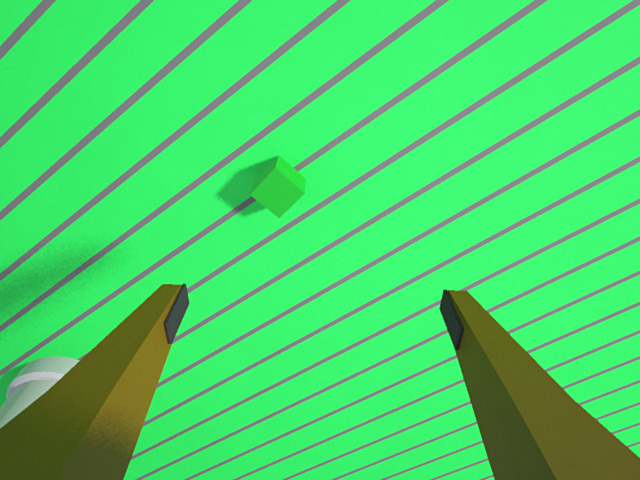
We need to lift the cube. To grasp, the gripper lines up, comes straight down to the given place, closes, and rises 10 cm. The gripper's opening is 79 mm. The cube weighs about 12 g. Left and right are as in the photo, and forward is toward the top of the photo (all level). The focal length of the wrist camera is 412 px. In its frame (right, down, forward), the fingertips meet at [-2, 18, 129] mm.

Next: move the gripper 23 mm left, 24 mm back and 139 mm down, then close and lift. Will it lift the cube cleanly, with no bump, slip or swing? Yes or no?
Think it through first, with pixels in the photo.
Open fingertips: [219, 189] and [343, 191]
Their height above the table: 16 mm
Way in: clear.
The fingers overlap it by 8 mm from their tips.
Width at the pads: 33 mm
Once gripped, the pads press on it head-on.
Weight: about 12 g
Center of mass: [279, 186], 1 mm horizontally from the middle of where it's gripped
The pads can hold that.
Answer: Yes

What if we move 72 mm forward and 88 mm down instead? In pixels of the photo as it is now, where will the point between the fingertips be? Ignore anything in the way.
[316, 23]

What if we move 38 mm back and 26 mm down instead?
[316, 330]

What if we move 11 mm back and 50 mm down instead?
[316, 244]

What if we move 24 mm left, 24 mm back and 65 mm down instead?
[267, 252]
